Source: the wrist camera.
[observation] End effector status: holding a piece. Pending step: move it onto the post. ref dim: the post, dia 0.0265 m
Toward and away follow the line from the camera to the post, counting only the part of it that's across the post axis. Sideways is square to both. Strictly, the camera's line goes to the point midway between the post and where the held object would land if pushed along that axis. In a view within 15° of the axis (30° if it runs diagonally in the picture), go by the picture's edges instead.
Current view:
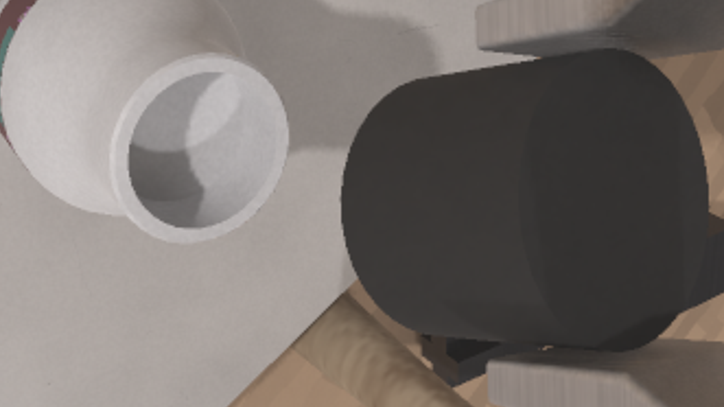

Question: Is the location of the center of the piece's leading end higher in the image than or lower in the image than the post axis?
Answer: Higher
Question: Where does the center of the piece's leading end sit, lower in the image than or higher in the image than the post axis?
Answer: Higher
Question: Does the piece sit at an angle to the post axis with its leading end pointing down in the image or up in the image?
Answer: Down
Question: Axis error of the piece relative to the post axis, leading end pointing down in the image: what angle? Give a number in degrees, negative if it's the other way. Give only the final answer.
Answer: 21
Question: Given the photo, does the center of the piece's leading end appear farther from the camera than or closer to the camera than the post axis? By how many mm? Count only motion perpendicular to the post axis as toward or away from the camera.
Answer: 16.1 mm farther
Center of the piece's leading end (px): (443, 205)
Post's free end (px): (204, 151)
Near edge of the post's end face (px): (132, 104)
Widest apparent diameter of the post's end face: 191 px
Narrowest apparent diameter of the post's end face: 163 px
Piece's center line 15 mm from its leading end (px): (533, 202)
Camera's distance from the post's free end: 14.0 cm
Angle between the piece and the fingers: 0°
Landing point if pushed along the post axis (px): (331, 138)
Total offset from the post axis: 19.7 mm
